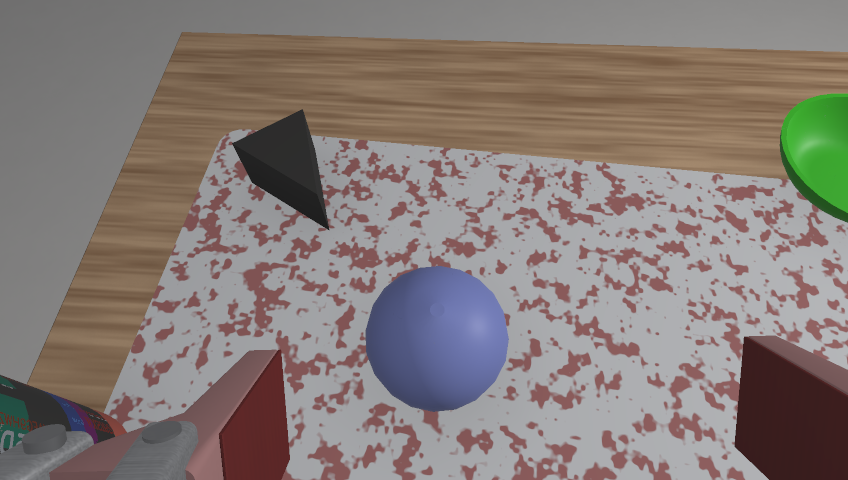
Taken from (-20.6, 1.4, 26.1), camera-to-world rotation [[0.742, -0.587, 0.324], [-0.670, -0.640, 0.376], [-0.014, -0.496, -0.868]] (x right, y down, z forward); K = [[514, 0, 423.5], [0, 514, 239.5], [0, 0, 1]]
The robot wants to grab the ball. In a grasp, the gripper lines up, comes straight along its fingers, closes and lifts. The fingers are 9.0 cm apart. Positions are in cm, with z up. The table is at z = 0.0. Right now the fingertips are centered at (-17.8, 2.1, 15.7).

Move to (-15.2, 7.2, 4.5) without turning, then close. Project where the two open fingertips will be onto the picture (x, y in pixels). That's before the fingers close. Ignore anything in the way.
(333, 330) and (536, 325)

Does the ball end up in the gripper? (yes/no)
yes
